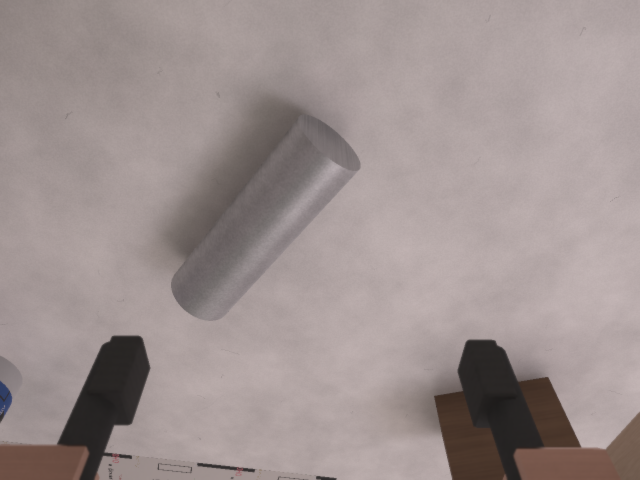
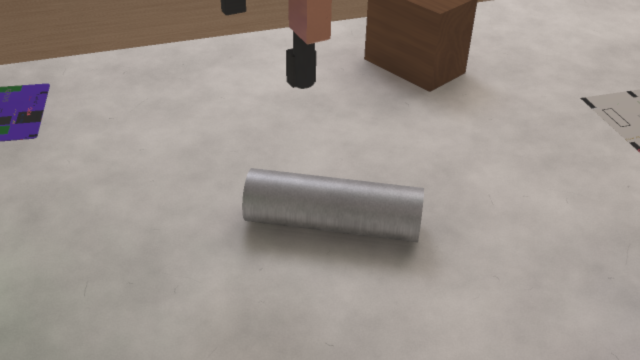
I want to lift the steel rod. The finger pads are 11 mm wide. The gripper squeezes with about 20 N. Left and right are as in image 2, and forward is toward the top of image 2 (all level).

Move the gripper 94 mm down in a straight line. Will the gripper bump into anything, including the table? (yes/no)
no
